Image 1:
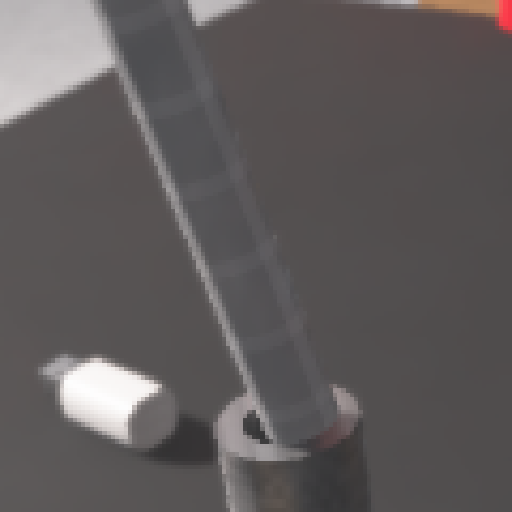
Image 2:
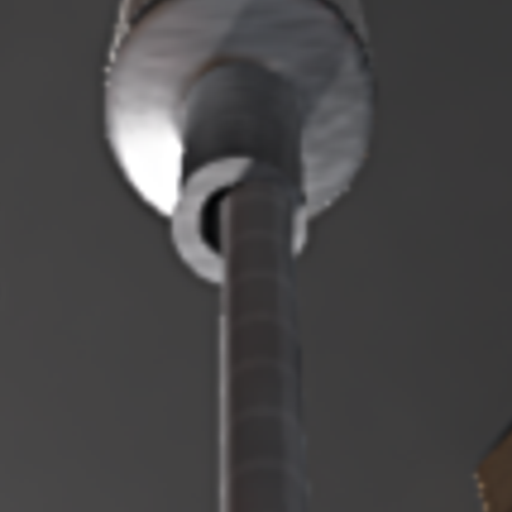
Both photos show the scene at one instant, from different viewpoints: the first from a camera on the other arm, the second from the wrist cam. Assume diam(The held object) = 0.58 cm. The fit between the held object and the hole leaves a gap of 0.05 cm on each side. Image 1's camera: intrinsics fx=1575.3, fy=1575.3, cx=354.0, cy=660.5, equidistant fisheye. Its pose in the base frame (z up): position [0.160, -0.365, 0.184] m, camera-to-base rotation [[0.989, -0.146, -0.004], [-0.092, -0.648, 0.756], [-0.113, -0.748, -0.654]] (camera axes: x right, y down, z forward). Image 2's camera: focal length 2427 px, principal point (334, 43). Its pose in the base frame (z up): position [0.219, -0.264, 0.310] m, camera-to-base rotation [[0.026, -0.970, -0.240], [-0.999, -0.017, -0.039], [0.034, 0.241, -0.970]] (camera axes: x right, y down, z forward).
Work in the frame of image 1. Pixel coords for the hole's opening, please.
(287, 419)

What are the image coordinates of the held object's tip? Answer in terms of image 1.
(302, 419)

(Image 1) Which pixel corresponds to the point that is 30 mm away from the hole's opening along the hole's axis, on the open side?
(225, 42)

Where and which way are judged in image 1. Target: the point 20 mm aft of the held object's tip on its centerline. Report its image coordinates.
(211, 188)

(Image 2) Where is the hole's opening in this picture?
(239, 222)

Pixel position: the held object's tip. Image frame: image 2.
(257, 212)

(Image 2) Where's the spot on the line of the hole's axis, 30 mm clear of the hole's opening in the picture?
(237, 357)

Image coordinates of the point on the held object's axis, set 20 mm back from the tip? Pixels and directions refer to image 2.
(260, 340)

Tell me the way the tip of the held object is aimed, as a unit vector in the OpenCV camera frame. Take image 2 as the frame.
[-0.04, -0.41, 0.91]

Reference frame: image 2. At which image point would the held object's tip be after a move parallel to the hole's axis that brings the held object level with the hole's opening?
(257, 209)

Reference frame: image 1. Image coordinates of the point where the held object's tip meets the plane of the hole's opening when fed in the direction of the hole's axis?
(303, 427)

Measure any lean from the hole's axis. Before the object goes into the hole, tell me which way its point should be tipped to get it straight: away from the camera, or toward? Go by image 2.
Away

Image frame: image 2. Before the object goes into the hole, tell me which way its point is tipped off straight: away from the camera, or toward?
Toward

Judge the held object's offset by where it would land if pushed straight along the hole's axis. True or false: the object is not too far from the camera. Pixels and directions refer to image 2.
True

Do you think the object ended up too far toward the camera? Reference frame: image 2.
Yes
